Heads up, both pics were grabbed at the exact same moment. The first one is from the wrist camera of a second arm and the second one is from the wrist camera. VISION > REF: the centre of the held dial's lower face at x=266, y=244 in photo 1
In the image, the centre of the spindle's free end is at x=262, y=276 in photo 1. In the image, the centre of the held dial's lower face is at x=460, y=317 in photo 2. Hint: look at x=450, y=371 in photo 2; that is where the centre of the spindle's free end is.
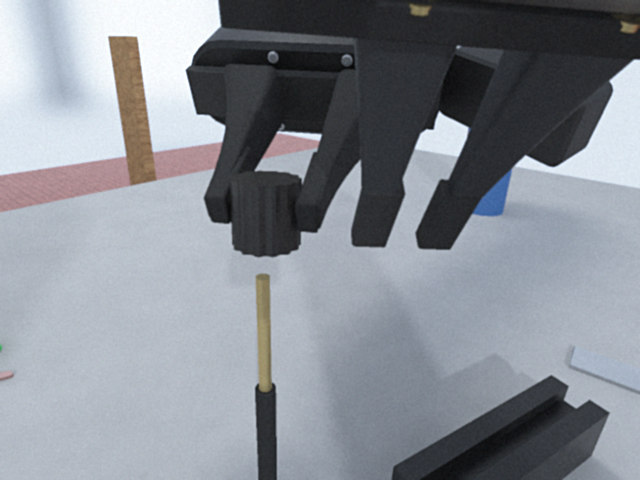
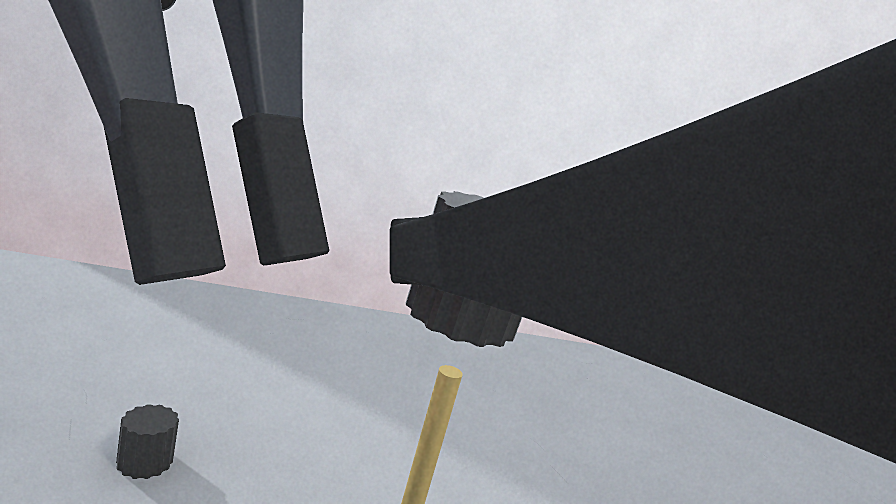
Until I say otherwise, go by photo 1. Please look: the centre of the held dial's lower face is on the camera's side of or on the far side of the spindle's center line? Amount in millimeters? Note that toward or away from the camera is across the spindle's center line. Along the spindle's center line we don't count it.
camera's side, 0.5 mm
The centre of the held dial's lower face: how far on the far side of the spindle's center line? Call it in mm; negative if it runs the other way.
-0.5
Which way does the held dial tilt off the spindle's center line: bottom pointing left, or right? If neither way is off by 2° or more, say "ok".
ok
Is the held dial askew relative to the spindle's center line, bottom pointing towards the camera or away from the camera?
towards
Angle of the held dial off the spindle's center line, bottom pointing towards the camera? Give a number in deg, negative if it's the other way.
3
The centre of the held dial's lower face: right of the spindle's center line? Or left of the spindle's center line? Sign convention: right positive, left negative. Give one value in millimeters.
1.8
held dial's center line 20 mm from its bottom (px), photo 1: x=266, y=189
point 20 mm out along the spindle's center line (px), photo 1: x=261, y=226
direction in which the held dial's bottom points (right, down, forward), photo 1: [-0.04, 0.93, 0.36]
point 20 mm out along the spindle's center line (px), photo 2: x=474, y=288
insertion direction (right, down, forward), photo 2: [-0.25, 0.93, 0.26]
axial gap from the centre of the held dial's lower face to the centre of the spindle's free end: 13.5 mm
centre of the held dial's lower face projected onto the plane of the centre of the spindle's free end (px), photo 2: x=444, y=372
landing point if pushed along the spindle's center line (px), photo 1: x=267, y=277
